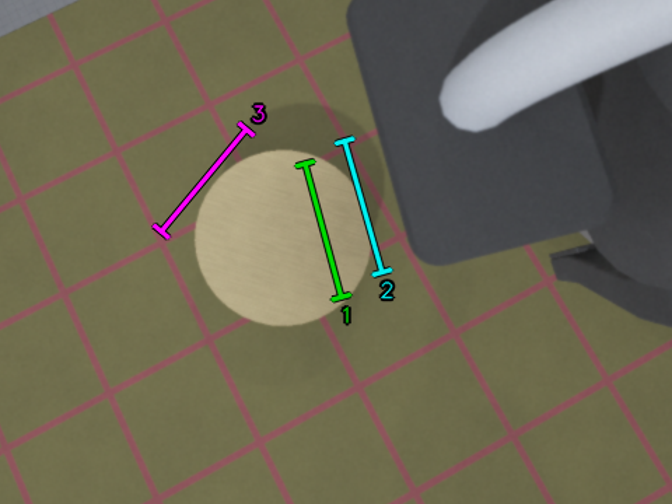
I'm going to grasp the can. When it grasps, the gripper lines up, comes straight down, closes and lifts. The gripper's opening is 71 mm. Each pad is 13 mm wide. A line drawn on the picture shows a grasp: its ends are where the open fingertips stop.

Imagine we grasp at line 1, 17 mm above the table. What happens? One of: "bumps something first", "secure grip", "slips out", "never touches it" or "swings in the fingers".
bumps something first
